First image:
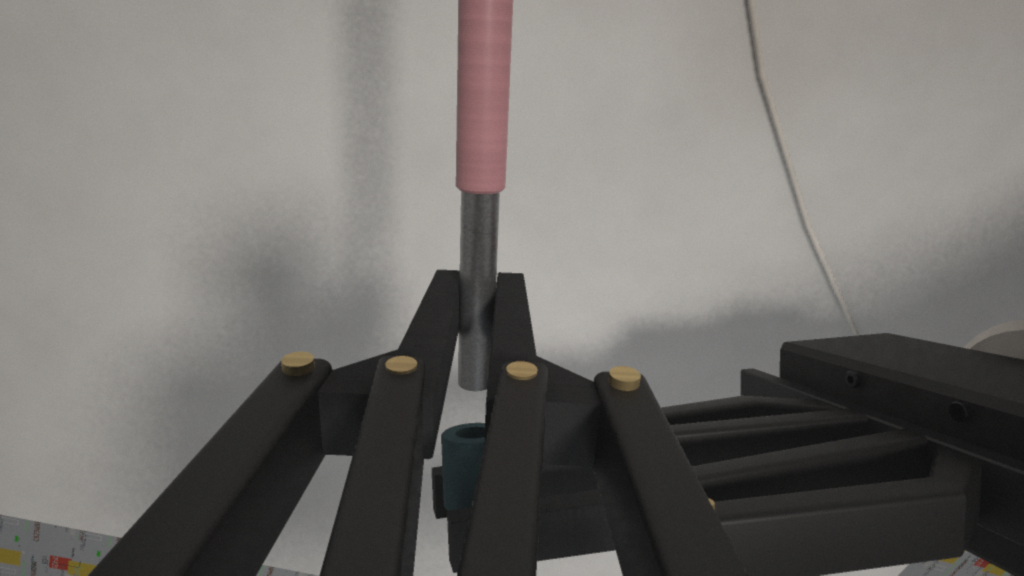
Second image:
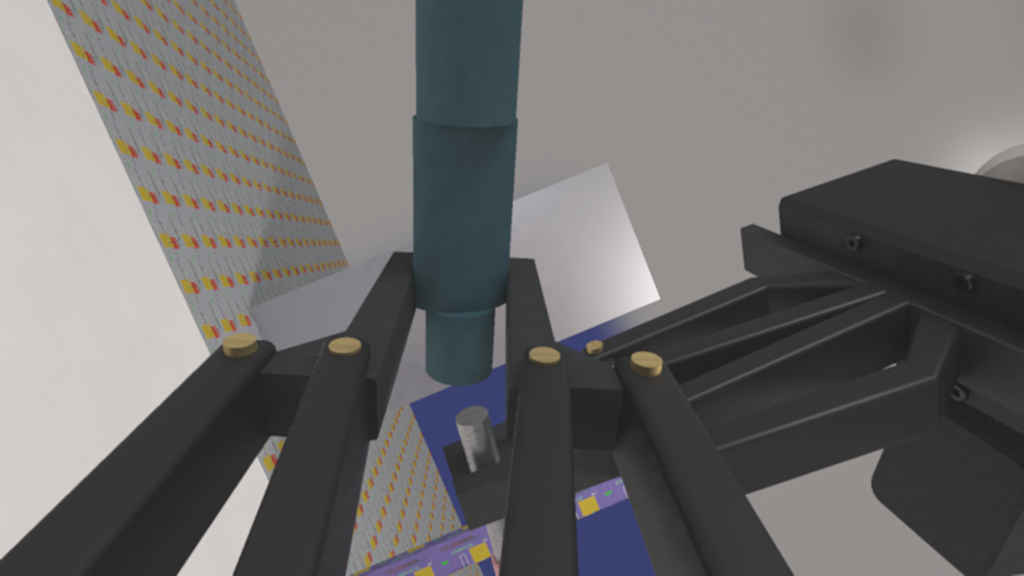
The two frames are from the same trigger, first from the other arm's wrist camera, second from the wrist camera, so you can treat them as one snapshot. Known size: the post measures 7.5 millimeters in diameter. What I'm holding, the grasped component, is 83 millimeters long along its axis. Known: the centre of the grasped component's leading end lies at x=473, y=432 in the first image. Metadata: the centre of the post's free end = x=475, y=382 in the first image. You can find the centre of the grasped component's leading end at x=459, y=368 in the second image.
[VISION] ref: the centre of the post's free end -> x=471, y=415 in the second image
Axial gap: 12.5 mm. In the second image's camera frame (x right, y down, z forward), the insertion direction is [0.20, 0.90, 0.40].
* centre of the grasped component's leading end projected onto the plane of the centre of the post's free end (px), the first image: x=475, y=382
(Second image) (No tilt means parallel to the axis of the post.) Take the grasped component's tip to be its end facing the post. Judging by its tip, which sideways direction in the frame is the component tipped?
Left
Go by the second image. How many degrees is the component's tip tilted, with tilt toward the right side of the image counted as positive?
-15°
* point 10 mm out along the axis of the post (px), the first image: x=474, y=422
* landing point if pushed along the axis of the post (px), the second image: x=472, y=415
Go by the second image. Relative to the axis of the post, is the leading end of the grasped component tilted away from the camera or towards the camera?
away
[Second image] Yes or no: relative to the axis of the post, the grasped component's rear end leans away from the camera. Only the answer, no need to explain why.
no
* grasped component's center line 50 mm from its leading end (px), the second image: x=465, y=137
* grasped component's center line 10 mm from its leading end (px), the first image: x=475, y=475
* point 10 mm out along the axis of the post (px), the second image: x=461, y=378
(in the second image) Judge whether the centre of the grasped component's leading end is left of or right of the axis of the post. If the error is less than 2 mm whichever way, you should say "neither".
neither
